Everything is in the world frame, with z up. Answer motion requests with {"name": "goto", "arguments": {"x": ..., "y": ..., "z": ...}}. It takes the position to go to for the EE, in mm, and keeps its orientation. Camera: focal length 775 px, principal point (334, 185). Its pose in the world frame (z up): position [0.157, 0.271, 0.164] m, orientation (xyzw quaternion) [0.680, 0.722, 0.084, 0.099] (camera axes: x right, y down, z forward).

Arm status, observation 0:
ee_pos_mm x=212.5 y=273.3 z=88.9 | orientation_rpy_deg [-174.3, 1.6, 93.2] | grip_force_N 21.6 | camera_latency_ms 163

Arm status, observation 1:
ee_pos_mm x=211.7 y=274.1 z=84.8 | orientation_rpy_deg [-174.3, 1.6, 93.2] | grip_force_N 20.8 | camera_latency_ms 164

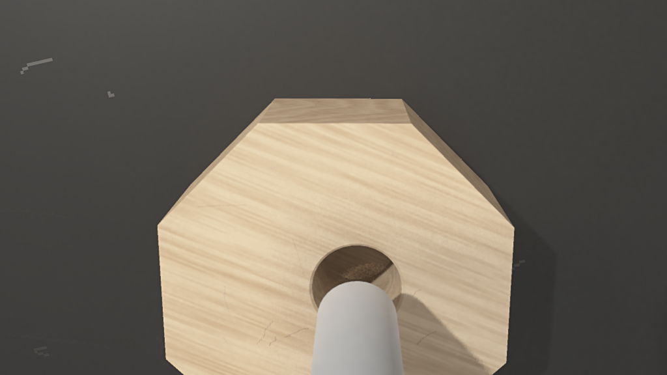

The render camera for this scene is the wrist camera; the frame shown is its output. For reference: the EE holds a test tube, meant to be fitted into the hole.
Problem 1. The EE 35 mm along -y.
{"name": "goto", "arguments": {"x": 211.7, "y": 239.1, "z": 84.8}}
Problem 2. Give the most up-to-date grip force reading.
20.8 N
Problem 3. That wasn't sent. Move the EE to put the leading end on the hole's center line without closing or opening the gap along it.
{"name": "goto", "arguments": {"x": 212.4, "y": 274.1, "z": 84.8}}
